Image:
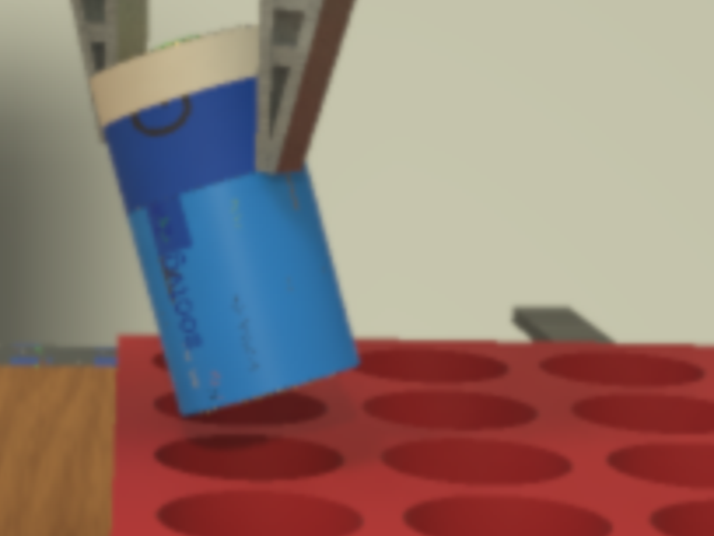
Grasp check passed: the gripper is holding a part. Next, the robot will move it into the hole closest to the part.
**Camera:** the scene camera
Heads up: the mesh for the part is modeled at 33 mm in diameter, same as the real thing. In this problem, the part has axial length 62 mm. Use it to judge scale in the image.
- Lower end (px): (270, 391)
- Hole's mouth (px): (249, 456)
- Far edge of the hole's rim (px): (250, 434)
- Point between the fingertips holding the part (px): (197, 156)
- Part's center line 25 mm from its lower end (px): (233, 253)
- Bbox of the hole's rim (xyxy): [155, 434, 344, 480]
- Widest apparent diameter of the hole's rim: 190 px
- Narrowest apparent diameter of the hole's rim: 46 px
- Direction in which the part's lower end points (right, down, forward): [0.28, 0.95, 0.16]
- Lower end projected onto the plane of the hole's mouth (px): (267, 460)

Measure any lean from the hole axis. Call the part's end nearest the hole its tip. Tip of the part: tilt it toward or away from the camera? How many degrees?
Away, 11°

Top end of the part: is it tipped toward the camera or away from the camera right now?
away

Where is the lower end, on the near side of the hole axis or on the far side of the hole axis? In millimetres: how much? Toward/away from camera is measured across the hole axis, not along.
Can't tell exactly from this view: probably between 7 mm to the near side and 4 mm to the far side. A closer look or another angle would help.

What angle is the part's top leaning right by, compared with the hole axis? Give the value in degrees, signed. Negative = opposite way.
-18
